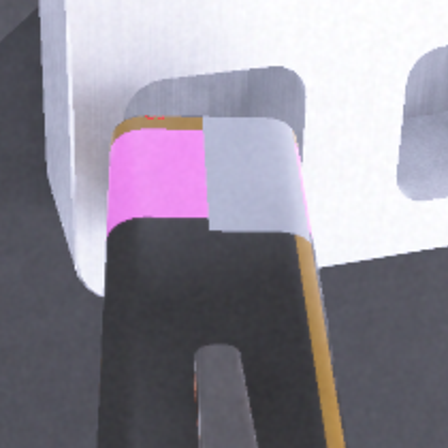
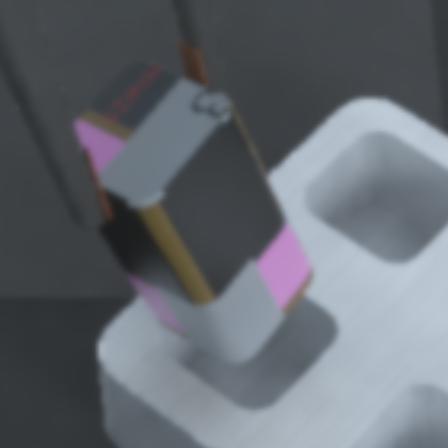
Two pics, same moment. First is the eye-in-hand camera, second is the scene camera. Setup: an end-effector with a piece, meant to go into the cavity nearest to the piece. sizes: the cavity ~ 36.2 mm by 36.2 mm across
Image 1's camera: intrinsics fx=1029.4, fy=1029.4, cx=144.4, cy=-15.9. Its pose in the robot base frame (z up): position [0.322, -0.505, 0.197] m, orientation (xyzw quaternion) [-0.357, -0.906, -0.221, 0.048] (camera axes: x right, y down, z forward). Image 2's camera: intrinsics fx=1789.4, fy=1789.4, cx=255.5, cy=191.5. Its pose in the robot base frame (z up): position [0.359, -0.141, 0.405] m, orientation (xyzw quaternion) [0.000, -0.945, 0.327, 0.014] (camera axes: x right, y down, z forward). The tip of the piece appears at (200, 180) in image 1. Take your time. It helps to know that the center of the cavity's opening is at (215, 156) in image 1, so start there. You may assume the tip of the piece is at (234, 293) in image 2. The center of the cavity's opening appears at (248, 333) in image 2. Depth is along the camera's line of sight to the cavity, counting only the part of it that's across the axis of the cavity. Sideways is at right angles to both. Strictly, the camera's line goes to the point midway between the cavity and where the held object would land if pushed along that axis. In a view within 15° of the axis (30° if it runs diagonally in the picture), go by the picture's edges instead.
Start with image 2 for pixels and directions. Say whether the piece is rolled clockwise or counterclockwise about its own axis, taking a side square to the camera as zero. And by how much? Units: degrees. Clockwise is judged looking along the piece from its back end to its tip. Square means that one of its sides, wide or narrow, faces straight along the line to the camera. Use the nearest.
26° counterclockwise
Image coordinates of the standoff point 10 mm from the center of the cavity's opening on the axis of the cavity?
(249, 310)
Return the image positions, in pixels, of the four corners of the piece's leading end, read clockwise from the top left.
(226, 223), (320, 271), (242, 368), (150, 316)
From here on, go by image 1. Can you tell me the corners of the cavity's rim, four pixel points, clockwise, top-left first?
(123, 83), (308, 61), (298, 221), (125, 248)
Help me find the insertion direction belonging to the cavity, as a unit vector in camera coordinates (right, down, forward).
[-0.25, -0.37, 0.90]
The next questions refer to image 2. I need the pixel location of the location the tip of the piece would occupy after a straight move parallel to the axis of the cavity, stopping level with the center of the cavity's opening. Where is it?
(233, 315)
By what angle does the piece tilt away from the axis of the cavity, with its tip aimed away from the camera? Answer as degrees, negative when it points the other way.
1
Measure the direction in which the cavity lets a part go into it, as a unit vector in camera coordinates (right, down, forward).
[-0.03, 0.62, 0.79]
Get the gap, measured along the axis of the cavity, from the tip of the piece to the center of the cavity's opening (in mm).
9.6
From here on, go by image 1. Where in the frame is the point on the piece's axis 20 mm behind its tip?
(205, 268)
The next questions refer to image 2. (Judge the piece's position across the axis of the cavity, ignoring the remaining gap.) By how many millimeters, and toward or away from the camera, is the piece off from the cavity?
4.9 mm away from the camera.
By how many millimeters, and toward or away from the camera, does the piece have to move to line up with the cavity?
4.9 mm toward the camera.
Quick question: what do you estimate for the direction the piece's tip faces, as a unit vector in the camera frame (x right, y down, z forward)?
[0.30, 0.58, 0.76]
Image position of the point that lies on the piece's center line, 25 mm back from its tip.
(201, 236)
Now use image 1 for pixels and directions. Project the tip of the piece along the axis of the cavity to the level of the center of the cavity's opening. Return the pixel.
(185, 153)
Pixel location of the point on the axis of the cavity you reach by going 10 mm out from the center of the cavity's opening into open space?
(232, 184)
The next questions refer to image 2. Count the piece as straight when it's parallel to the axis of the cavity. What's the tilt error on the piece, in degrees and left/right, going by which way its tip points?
19° right
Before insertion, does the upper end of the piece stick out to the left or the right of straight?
left
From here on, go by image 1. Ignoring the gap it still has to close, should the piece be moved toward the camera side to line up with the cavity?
No
